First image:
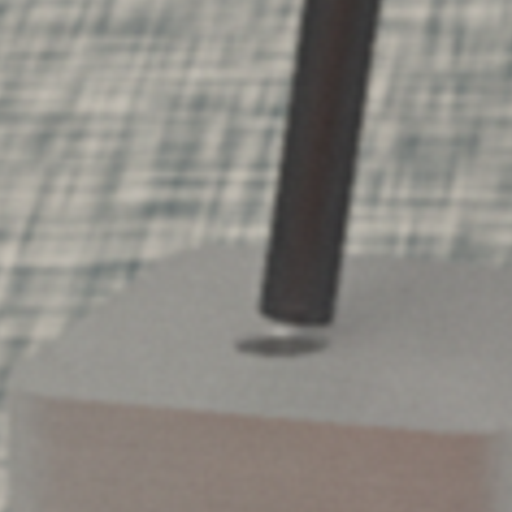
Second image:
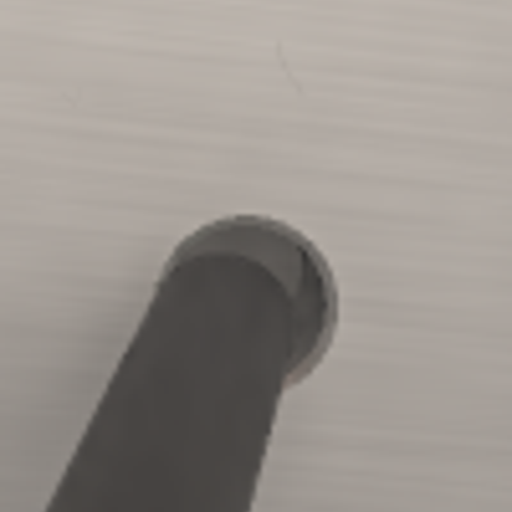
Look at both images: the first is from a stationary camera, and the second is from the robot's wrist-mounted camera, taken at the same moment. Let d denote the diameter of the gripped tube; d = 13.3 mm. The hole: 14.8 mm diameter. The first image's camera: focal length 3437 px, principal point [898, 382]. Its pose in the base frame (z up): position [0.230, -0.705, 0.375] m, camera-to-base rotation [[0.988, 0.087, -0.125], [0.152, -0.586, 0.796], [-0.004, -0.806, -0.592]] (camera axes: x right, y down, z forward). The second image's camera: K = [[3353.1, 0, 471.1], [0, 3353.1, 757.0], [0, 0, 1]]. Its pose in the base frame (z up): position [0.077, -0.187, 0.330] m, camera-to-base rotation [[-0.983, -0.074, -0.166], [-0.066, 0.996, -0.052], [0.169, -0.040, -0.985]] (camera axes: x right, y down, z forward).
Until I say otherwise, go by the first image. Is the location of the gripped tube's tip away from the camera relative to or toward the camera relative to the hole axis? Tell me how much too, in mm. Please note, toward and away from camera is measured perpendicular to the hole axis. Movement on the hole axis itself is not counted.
Away, 0.3 mm
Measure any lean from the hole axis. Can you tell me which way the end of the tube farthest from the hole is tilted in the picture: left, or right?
Right
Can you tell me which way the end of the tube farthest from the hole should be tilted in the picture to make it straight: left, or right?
Left
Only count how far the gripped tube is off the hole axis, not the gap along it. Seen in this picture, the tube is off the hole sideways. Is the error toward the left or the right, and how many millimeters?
Toward the right, 2.7 mm
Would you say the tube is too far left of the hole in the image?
No
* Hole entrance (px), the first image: [280, 342]
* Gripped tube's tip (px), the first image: [295, 315]
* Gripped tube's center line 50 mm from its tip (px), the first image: [337, 37]
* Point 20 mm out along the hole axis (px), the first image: [279, 232]
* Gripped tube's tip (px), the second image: [222, 326]
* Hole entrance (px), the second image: [246, 308]
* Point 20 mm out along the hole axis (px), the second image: [264, 345]
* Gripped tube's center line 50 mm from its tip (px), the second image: [173, 455]
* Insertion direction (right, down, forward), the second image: [-0.14, -0.29, 0.95]
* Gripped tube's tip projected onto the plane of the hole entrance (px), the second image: [218, 317]
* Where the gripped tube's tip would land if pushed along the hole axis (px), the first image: [295, 342]
